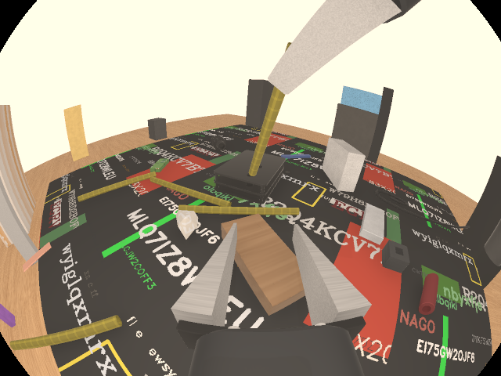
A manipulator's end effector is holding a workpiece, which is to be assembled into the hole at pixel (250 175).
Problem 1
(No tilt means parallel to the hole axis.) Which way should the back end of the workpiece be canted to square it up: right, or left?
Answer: It should be canted left.

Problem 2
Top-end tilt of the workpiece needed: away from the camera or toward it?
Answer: The top end needs tilting 32° away from the camera.

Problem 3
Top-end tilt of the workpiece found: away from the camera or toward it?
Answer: The top end is tilted 32° toward the camera.

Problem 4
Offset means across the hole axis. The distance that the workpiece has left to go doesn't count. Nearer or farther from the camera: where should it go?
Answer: farther

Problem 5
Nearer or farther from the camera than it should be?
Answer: nearer

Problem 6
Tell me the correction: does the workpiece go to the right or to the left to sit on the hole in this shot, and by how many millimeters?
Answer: To the left, 3.0 millimeters

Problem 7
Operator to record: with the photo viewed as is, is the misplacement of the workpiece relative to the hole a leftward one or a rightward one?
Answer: Rightward
